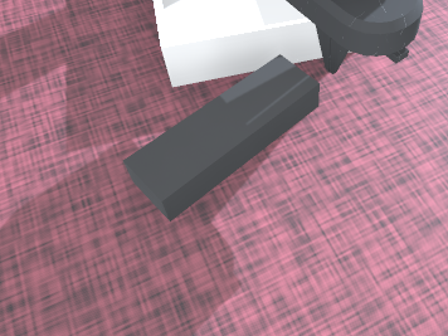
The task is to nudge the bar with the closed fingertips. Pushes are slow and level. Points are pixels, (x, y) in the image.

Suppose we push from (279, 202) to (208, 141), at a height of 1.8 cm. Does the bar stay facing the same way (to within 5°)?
No.
